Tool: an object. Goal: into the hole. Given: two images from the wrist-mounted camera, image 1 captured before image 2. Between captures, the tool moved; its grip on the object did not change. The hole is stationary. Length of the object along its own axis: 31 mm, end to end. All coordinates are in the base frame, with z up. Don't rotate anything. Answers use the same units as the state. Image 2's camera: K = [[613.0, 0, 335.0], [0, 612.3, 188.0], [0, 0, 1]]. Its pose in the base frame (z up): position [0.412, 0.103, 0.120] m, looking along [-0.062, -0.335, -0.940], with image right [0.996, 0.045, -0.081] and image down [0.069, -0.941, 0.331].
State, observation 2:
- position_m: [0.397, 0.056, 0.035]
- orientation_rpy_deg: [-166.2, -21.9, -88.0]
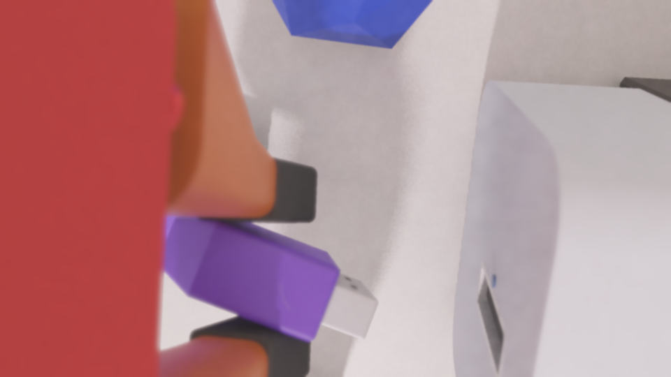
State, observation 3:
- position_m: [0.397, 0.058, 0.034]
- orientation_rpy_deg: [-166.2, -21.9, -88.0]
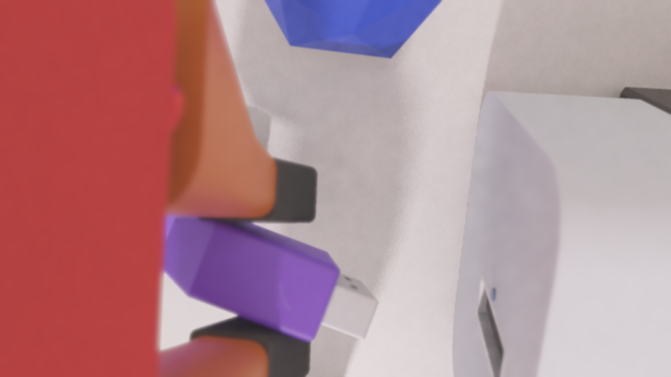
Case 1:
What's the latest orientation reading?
[-166.2, -21.9, -88.0]
